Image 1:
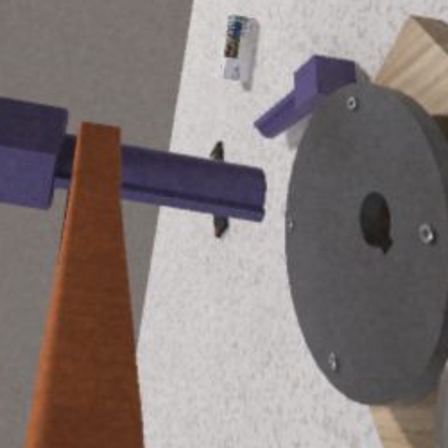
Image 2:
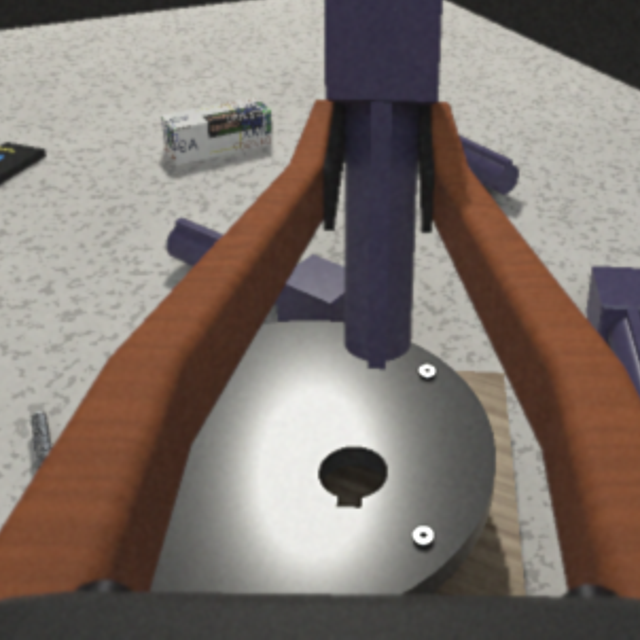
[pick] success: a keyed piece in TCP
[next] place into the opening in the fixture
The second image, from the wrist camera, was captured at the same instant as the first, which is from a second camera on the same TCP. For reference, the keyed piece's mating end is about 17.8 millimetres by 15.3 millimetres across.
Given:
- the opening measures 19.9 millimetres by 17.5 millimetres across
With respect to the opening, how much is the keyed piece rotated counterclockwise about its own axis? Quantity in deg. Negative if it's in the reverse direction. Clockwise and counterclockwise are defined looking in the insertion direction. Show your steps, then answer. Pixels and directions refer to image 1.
Across its tip, its midline runs from [250, 210] to [265, 174]
Matched to the opening, that would run from [249, 209] to [265, 175]
So it's rolled about 2° counterclockwise
Answer: +2
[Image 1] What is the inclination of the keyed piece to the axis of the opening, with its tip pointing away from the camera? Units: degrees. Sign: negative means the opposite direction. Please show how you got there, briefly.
If it were straight, the keyed piece would be seen about 69° from end-on
It's seen about 71° from end-on
Its back end leans 71 - 69 = 2° away from the camera, so its tip points toward the camera
Answer: -2
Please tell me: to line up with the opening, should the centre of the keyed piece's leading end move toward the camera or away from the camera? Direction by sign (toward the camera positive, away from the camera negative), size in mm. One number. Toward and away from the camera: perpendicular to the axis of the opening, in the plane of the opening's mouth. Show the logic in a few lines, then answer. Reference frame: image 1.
Image 1: tip at [257, 192], opening at [374, 219]
Image 2: tip at [377, 341], opening at [353, 471]
Let g be the gap along the axis, d the offset away from image 1's camera, and s the offset downward in image 1
s ≈ -2.9 mm
In image 1 it looks 32.6 mm out along the axis: 0.85 g + 0.52 d = 32.6
In image 2 it looks 5.6 mm across the axis (right is positive): -0.65 d - 0.76 s = 5.6
Solving: g = 41.5 mm, d = -5.2 mm
Answer: -5.2
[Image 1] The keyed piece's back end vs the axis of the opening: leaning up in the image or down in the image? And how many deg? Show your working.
Tip at [257, 192]
50 mm back along its center line: [97, 165]
If it were straight, that would be at [97, 169]
The difference has a component of 4.3 px up in the image
At about 3.42 px/mm, that's 4.3 / 3.42 = 1.3 mm
Its back end leans asin(1.3 / 50) = 1° that way, so its tip points down in the image
Answer: up, 1°
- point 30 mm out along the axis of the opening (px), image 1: [285, 206]
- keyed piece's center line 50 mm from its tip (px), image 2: [381, 138]
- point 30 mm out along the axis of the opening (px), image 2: [353, 375]
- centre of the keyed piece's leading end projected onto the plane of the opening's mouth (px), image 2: [375, 477]
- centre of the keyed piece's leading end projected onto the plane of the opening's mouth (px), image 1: [384, 211]
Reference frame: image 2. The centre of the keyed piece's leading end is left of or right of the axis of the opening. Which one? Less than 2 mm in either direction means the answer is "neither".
right
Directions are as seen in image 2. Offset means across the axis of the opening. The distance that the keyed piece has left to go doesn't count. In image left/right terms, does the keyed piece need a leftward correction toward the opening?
Yes
